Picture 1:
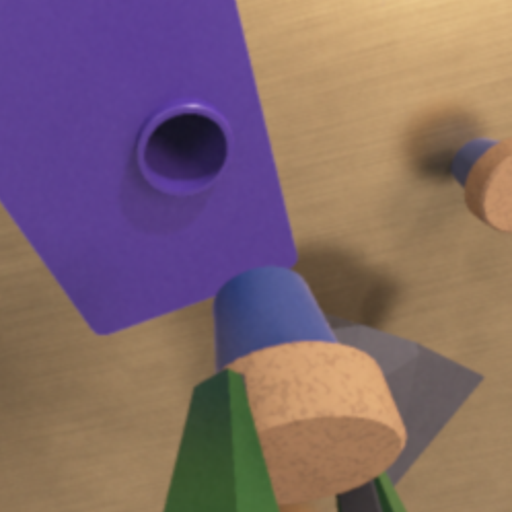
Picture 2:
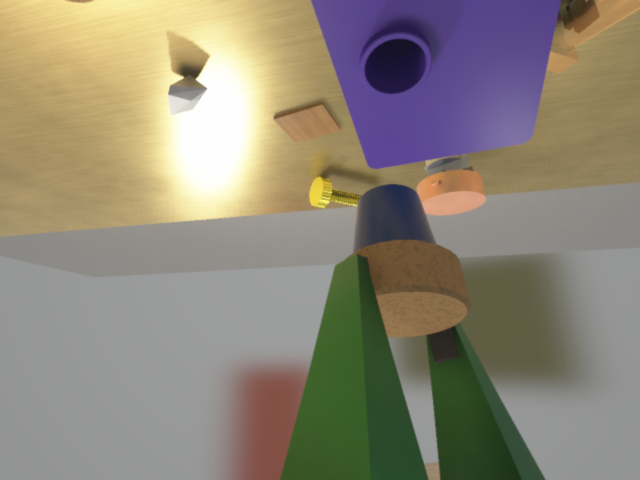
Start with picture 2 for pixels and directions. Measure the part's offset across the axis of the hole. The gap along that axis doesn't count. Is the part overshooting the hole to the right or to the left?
left
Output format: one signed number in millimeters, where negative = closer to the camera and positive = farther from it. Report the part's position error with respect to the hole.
1.1
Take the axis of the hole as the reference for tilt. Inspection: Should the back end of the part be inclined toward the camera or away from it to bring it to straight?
The back end should be inclined 3° away from the camera.
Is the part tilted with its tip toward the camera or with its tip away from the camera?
It's tilted 3° with its tip away from the camera.
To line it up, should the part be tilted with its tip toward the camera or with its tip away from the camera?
Tilt it 3° with its tip toward the camera.
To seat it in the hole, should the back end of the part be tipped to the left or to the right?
left
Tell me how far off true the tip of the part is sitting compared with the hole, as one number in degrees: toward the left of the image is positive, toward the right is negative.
4°
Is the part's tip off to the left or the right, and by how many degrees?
The left, 4°
